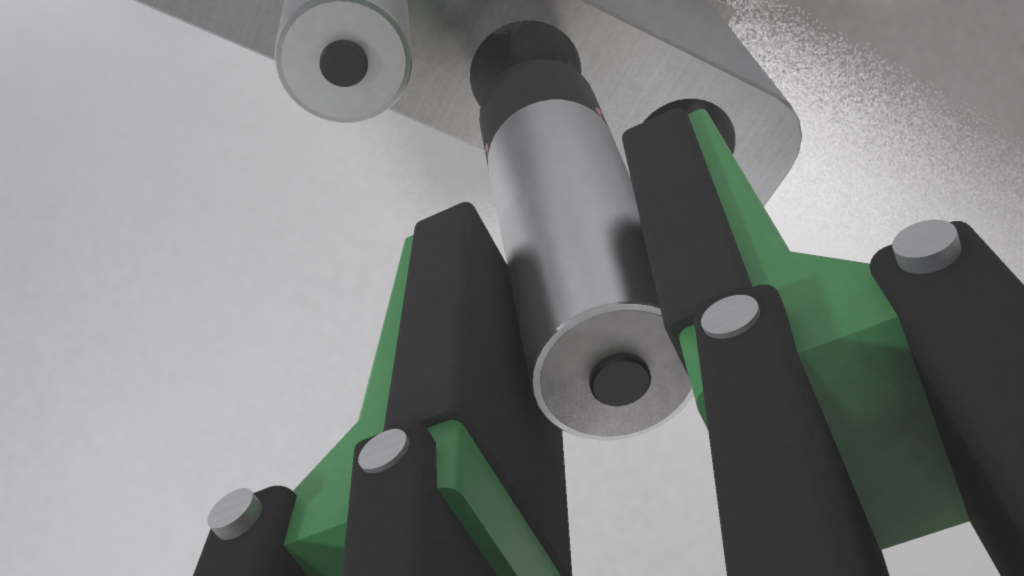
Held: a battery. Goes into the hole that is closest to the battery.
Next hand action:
It's lined up and straight, so push it straight in.
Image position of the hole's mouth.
(525, 74)
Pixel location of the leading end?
(538, 114)
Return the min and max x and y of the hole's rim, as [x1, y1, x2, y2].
[469, 20, 580, 126]
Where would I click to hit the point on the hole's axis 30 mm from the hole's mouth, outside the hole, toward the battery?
(551, 156)
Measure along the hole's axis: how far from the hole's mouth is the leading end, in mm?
15.8 mm
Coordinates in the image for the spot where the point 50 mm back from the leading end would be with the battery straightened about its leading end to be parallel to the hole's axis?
(594, 297)
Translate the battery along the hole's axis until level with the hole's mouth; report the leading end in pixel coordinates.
(525, 75)
